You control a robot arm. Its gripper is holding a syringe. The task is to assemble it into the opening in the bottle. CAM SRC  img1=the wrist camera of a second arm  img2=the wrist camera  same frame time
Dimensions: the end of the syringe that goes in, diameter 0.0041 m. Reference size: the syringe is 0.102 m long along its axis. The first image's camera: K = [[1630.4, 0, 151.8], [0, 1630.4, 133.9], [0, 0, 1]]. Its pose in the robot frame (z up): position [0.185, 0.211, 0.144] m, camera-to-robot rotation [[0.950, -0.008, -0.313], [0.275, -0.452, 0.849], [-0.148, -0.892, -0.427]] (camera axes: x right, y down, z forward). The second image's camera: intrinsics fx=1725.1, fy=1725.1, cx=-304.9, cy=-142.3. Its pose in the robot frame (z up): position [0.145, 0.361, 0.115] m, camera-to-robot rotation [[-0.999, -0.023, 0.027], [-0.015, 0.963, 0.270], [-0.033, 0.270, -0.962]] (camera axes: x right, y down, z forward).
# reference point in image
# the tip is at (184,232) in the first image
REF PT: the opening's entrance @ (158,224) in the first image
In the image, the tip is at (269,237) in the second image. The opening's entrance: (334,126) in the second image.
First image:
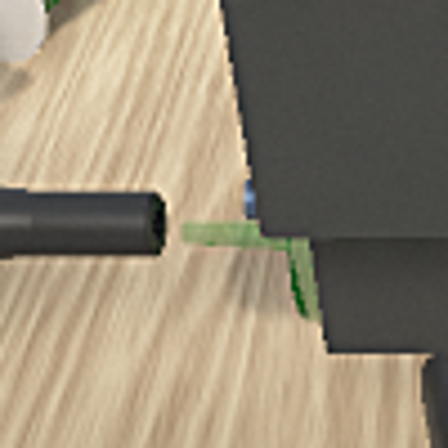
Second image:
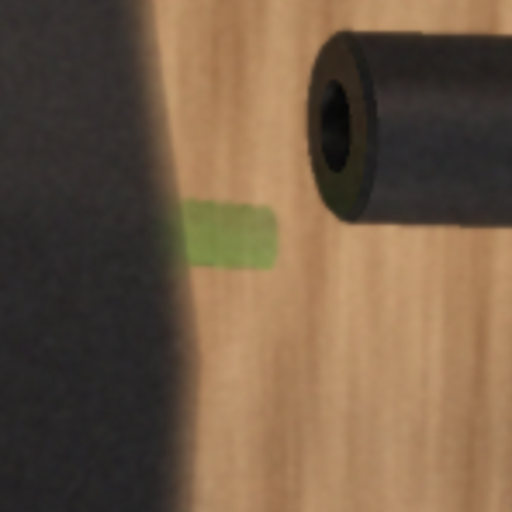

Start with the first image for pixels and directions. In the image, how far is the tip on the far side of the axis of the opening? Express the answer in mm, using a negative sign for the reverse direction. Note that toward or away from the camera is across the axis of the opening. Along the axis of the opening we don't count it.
11.7
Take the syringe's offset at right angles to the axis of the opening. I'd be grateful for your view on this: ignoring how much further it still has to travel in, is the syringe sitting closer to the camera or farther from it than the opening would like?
farther
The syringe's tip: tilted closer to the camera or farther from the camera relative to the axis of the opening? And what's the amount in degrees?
farther, 2 degrees
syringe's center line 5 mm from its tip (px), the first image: (217,233)
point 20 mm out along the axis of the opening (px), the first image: (300,226)
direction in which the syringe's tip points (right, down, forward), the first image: [-0.94, -0.01, 0.35]
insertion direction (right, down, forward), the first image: [-0.95, 0.01, 0.31]
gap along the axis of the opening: 0.2 mm
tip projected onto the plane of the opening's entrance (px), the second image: (273,237)
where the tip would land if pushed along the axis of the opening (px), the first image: (183,232)
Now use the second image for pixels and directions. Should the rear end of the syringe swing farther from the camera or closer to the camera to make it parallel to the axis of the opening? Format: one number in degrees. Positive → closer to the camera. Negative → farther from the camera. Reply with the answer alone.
-1
